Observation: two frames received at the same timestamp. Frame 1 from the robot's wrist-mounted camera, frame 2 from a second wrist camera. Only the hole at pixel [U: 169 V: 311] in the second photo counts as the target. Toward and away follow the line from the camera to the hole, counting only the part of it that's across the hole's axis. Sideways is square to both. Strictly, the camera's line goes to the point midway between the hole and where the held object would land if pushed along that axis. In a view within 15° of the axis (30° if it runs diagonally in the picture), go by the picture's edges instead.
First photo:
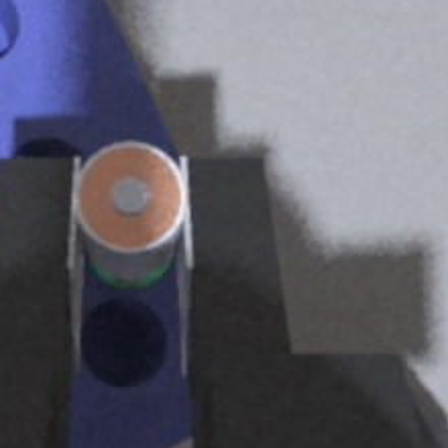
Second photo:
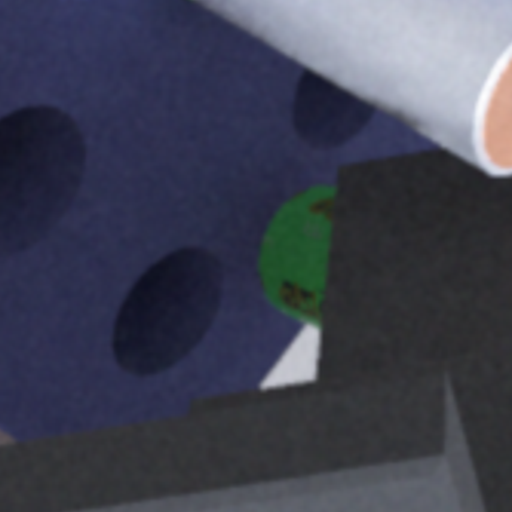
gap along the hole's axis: 5 mm
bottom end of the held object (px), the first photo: (130, 244)
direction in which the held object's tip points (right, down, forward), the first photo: [0.00, 0.14, 0.99]
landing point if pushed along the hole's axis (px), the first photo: (123, 248)
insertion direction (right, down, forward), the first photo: [-0.24, 0.17, 0.96]
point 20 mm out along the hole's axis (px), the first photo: (155, 331)
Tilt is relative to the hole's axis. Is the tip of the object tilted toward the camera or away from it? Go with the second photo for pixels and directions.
away
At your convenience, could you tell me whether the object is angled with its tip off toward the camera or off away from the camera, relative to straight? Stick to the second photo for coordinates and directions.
Away
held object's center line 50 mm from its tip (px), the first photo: (130, 197)
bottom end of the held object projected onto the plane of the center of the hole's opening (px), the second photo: (280, 230)
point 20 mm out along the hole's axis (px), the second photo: (307, 409)
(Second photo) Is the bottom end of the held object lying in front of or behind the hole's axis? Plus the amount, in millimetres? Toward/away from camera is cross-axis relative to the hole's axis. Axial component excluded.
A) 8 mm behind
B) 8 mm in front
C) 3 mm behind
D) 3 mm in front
A
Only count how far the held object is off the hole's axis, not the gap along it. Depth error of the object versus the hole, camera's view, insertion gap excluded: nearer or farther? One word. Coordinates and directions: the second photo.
farther
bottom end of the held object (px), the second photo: (310, 249)
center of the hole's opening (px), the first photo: (123, 342)
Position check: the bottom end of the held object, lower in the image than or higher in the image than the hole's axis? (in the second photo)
higher
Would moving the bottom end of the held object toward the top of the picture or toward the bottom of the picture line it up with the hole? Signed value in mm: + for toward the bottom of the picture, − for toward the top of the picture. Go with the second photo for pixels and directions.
13
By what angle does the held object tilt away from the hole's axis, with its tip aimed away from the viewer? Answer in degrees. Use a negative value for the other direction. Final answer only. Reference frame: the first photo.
13.6
